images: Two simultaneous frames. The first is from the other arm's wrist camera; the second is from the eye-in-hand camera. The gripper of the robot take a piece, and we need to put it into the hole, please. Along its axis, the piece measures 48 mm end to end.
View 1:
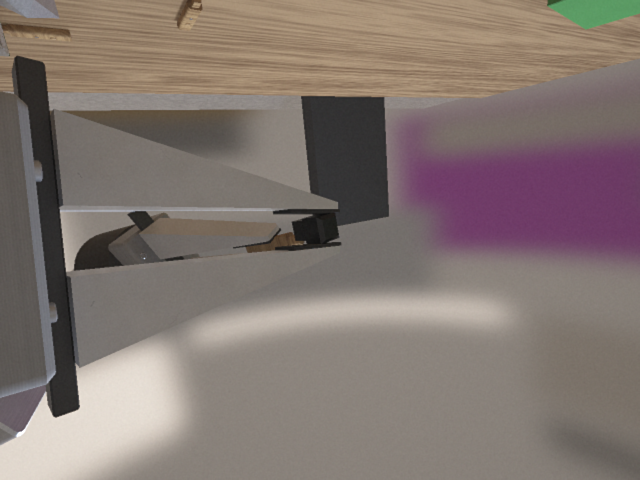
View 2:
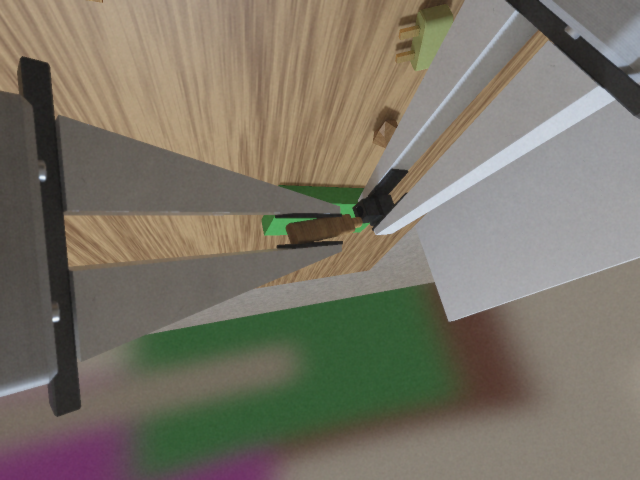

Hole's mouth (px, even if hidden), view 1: [300, 229]
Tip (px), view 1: [301, 239]
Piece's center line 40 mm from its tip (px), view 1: [258, 248]
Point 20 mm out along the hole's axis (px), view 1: [278, 229]
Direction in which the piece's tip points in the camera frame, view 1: [0.74, -0.13, -0.66]
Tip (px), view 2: [358, 222]
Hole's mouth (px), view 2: [359, 211]
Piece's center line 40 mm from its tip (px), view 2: [305, 232]
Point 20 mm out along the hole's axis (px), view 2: [331, 212]
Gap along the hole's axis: 2.2 mm
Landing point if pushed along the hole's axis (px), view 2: [361, 221]
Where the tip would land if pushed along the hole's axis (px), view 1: [304, 239]
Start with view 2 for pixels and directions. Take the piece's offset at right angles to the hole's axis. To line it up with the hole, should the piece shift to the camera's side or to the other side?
the other side
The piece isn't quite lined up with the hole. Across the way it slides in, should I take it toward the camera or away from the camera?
away
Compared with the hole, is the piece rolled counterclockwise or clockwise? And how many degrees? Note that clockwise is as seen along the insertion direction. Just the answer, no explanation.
Clockwise, 4 degrees
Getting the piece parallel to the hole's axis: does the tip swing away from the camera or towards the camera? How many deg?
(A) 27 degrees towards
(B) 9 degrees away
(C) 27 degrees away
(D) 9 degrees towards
D
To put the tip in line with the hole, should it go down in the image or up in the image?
Up
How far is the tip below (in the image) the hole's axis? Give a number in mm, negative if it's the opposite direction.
+6.0
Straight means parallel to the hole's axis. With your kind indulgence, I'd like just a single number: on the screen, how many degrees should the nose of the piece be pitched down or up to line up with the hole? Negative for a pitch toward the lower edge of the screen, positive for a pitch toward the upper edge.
-4°
